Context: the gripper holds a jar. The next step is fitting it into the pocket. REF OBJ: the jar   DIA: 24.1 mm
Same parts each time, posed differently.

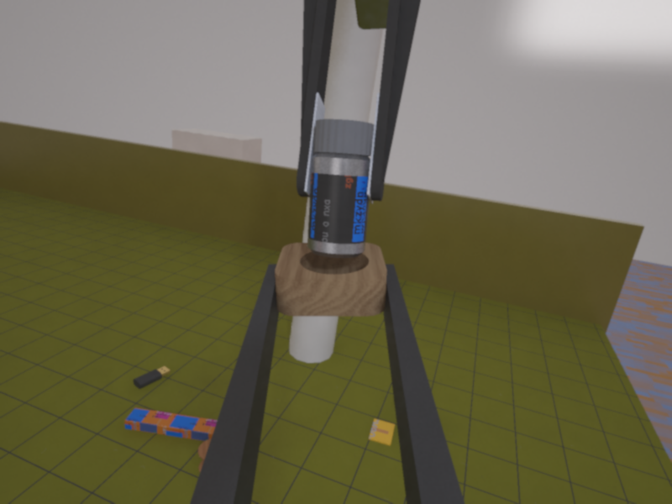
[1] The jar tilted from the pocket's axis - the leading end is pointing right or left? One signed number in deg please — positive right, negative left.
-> -4
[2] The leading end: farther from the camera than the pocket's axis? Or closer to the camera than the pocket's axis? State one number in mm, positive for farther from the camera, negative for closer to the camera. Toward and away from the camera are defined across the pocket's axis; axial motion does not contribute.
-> +3
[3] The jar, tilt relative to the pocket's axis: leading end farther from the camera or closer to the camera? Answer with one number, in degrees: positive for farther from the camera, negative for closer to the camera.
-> -10
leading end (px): [335, 252]
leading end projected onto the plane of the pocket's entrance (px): [335, 258]

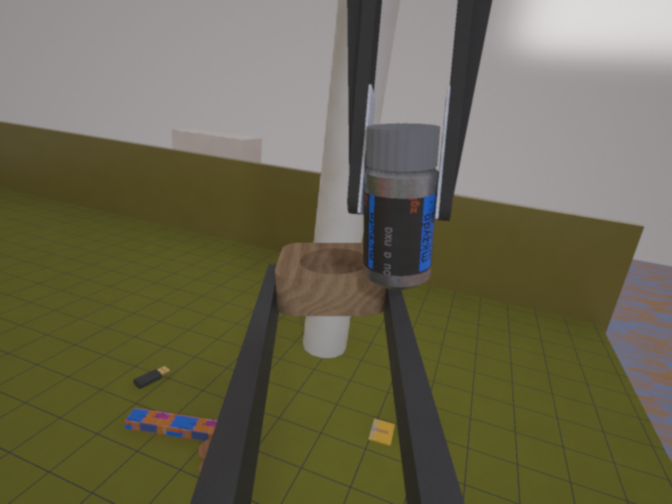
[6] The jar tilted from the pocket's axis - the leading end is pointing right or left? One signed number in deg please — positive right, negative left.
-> +1
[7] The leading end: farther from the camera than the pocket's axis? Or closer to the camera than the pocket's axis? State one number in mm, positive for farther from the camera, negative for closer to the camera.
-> -21
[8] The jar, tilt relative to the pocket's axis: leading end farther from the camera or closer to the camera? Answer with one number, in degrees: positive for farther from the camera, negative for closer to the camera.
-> +1
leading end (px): [396, 277]
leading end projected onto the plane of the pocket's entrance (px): [395, 284]

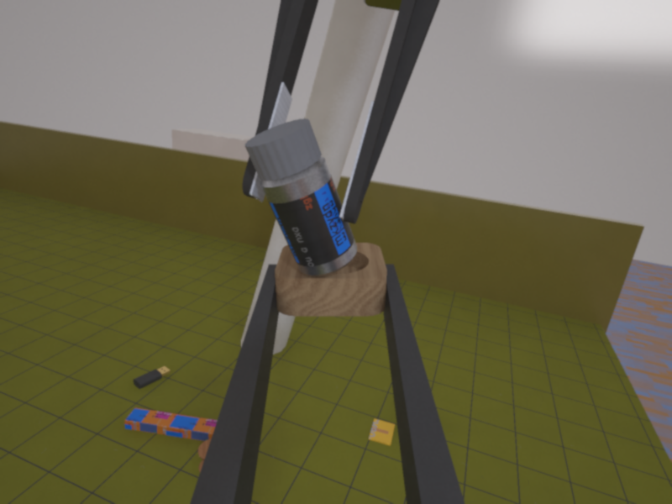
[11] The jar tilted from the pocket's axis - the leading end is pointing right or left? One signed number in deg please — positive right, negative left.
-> +19
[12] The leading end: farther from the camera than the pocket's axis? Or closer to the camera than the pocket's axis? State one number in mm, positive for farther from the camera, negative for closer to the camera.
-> -10
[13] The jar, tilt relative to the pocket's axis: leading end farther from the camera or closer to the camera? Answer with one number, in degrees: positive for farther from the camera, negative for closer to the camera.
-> +9
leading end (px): [329, 260]
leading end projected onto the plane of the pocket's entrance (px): [329, 269]

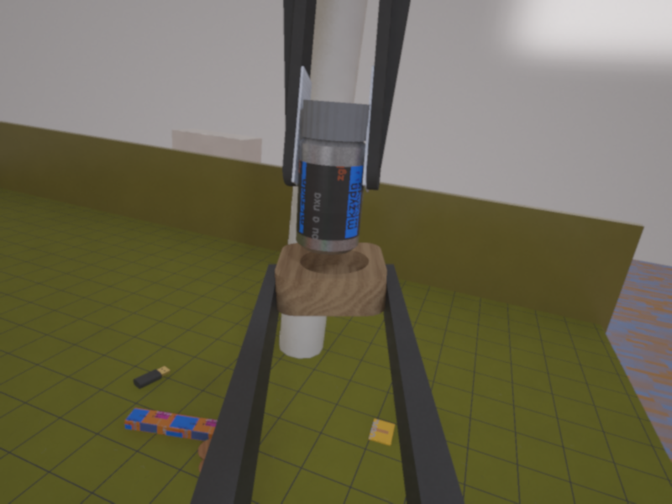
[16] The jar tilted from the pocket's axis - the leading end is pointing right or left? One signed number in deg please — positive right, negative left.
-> -4
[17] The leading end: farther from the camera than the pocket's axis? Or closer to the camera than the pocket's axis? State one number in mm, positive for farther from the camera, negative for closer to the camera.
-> -9
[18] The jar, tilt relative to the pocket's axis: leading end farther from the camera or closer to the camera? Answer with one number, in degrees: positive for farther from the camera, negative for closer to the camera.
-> -1
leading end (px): [326, 245]
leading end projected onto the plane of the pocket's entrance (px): [327, 269]

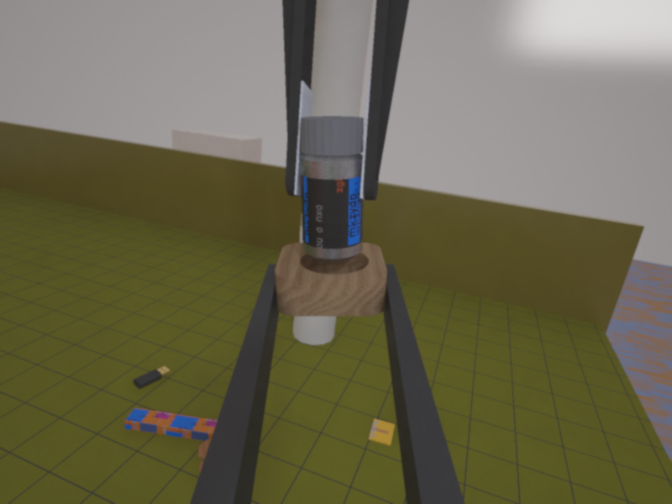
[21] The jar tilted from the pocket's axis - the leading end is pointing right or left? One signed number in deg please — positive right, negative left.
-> 0
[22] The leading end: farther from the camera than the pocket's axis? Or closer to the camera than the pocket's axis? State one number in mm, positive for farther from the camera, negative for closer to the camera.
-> -2
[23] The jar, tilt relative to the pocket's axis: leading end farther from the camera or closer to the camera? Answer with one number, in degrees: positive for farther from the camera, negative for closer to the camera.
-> 0
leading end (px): [332, 252]
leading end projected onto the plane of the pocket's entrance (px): [332, 262]

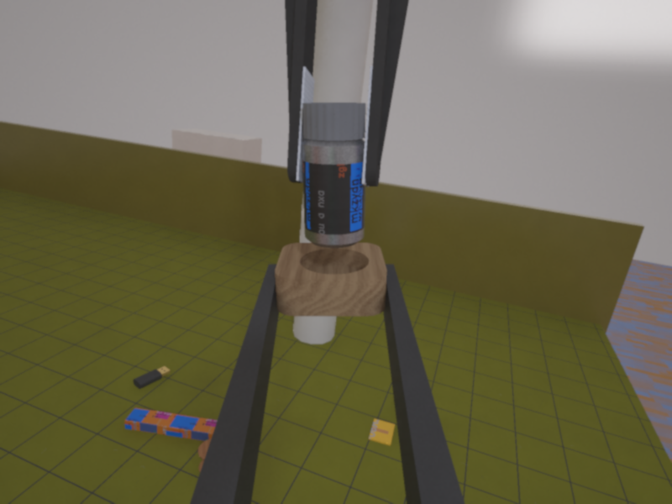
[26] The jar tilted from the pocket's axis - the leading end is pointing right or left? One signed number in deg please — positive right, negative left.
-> 0
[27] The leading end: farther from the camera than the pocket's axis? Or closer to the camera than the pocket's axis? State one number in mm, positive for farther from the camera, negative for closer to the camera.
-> 0
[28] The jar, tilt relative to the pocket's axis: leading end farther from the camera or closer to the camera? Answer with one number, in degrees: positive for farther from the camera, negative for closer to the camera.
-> 0
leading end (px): [334, 239]
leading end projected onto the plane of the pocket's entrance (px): [334, 260]

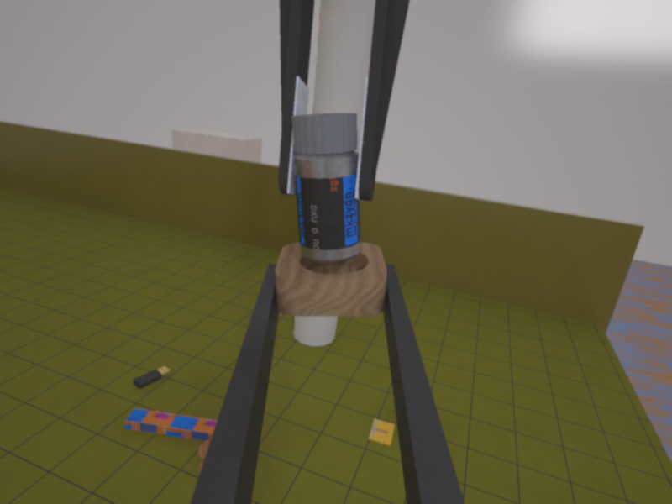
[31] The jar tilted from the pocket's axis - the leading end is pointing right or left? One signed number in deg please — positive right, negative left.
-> +2
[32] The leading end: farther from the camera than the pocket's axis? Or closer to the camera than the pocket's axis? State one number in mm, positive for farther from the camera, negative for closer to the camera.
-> -7
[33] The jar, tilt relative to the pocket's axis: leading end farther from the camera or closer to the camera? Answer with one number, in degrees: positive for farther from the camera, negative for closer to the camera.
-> 0
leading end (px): [330, 253]
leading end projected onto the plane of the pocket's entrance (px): [330, 266]

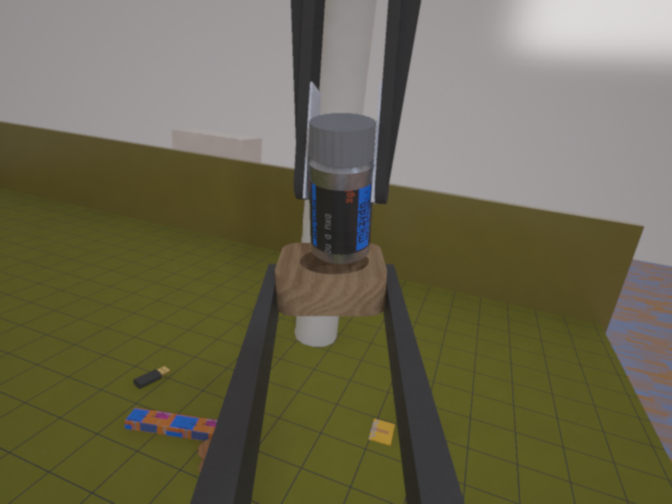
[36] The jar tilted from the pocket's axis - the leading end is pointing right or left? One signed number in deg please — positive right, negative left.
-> -1
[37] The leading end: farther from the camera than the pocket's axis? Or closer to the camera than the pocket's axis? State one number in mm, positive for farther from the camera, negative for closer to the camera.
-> -1
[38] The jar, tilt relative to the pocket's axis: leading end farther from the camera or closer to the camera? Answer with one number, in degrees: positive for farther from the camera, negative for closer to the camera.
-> +12
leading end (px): [340, 251]
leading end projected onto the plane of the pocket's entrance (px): [340, 261]
